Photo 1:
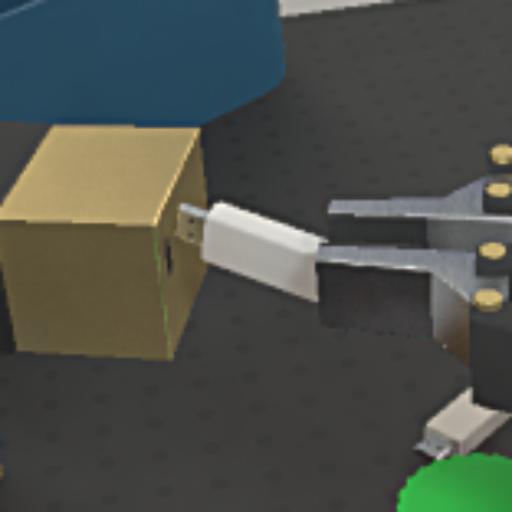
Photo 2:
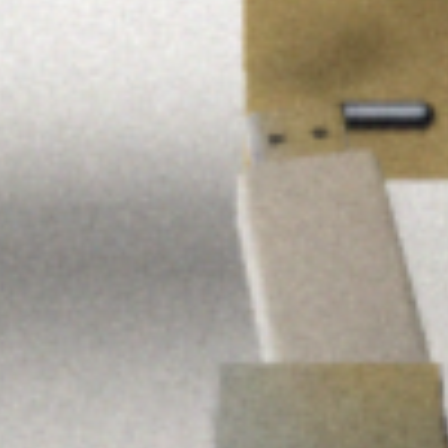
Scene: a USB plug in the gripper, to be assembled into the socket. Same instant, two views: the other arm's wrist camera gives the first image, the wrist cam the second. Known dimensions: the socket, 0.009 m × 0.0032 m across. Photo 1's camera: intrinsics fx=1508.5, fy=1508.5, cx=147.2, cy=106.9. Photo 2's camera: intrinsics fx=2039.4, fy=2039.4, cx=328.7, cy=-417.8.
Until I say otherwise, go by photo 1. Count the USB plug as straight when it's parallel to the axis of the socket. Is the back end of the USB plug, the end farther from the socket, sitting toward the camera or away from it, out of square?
Toward the camera
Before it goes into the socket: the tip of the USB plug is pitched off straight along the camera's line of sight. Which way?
Away from the lens
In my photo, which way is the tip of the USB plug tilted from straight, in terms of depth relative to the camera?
Away from the camera
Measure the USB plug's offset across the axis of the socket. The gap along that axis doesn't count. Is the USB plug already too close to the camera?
Yes
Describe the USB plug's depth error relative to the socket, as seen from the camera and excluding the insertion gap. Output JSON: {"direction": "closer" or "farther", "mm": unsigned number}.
{"direction": "closer", "mm": 2}
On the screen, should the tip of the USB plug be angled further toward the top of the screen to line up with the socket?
No
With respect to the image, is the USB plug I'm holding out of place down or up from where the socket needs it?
up
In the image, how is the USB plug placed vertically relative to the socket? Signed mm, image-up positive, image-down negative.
+8 mm
